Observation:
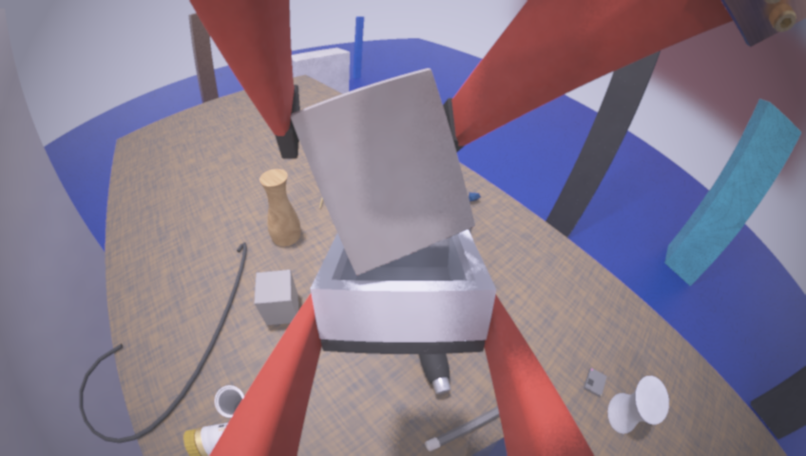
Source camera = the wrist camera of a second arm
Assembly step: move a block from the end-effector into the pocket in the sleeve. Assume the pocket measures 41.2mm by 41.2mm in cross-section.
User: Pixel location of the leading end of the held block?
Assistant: (402, 230)
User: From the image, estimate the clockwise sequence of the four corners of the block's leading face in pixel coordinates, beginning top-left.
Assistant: (349, 232), (433, 199), (473, 227), (358, 274)
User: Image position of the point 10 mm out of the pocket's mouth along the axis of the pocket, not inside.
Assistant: (403, 223)
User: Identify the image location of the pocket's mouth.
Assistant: (403, 248)
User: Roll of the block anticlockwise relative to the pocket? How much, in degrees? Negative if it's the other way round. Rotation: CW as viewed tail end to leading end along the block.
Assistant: 14.4
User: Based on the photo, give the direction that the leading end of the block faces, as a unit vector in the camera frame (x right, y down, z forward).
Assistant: [0.31, 0.87, 0.38]
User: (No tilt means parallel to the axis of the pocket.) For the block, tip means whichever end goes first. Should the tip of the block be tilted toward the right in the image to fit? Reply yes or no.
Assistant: no
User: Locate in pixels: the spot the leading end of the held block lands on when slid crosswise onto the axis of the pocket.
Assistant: (403, 227)
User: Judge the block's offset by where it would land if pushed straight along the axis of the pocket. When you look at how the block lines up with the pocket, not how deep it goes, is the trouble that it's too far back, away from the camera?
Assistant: No
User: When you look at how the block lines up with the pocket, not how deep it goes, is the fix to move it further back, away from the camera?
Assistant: Yes
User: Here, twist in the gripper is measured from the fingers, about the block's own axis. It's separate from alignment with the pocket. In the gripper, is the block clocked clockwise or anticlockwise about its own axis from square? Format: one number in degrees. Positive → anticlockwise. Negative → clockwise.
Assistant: -1.1
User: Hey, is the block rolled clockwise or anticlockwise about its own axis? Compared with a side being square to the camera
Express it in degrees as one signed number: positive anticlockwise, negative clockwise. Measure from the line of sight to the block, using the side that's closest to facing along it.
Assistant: 6.5
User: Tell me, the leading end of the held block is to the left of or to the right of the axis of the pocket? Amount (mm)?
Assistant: 0 mm
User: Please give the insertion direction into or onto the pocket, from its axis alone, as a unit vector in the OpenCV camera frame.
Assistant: [0.00, 0.92, 0.38]
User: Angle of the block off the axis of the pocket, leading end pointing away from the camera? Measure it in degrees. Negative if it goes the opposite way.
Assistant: 0.8
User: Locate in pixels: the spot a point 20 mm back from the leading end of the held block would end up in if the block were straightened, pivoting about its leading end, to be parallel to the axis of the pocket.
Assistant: (402, 175)
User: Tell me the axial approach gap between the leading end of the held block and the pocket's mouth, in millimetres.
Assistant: 8
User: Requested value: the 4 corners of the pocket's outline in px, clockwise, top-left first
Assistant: (356, 227), (450, 227), (468, 277), (338, 276)
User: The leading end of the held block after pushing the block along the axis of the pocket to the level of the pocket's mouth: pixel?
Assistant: (402, 251)
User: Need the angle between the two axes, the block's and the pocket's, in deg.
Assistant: 18.1
